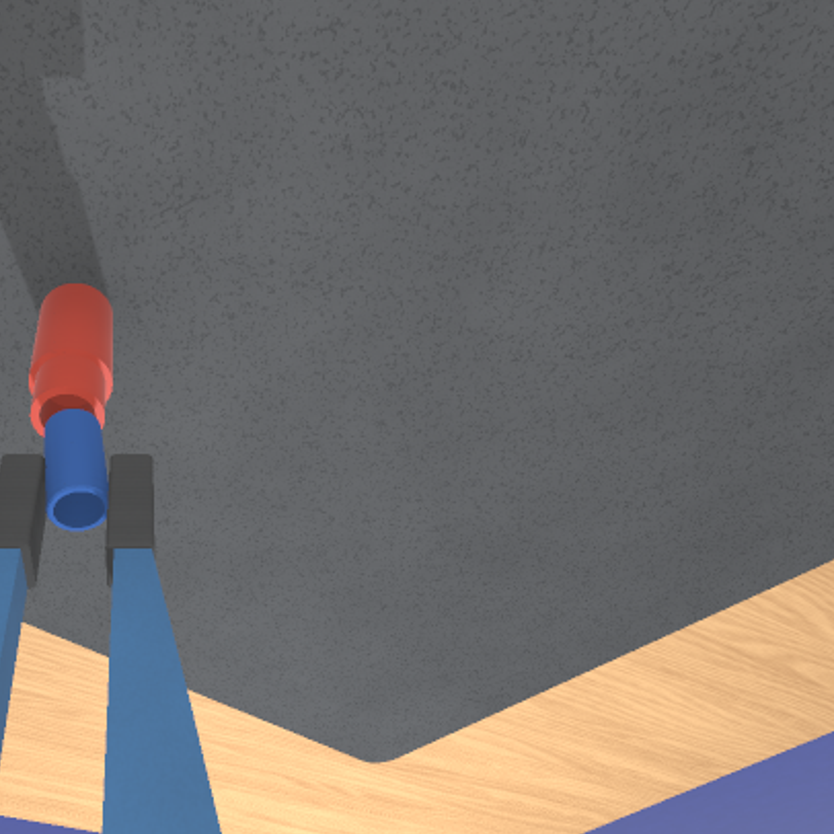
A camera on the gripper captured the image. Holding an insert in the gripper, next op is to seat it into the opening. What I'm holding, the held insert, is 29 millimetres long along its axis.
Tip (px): (72, 431)
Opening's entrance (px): (67, 416)
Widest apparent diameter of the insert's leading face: 57 px
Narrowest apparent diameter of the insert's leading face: 44 px
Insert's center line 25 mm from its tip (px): (78, 498)
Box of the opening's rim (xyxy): [39, 394, 96, 438]
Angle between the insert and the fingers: 8 degrees
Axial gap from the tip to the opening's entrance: 6 mm
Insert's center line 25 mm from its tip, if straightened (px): (67, 499)
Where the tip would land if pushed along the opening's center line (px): (73, 417)

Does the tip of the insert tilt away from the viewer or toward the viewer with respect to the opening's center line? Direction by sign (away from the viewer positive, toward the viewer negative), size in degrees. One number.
1

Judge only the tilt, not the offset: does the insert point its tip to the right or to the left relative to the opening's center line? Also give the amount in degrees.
Left, 6 degrees
